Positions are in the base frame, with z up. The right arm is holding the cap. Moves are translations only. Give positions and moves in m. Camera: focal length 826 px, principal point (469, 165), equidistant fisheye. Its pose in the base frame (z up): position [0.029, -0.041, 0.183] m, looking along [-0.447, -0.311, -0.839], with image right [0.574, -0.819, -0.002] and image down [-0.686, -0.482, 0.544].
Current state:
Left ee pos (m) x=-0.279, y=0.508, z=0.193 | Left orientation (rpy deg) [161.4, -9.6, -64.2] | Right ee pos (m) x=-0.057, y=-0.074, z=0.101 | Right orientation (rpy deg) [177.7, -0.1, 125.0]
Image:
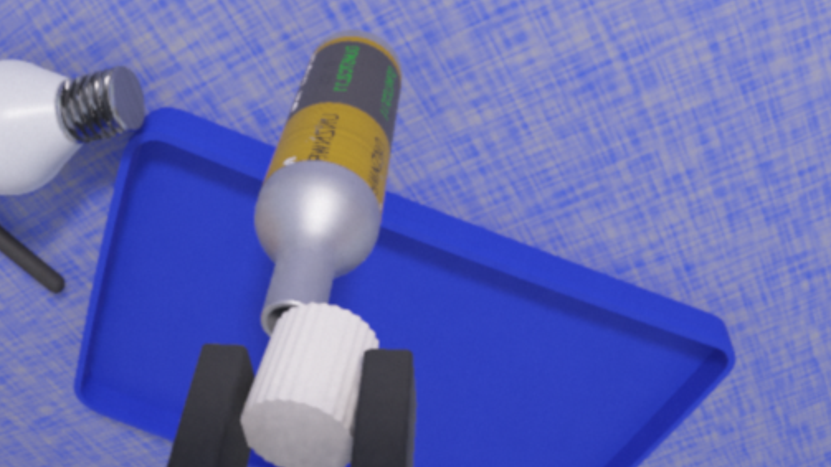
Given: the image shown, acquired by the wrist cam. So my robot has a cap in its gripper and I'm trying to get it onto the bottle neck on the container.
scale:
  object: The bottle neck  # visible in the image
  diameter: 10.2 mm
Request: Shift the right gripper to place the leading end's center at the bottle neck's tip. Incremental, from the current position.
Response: x=-0.004, y=0.005, z=-0.004
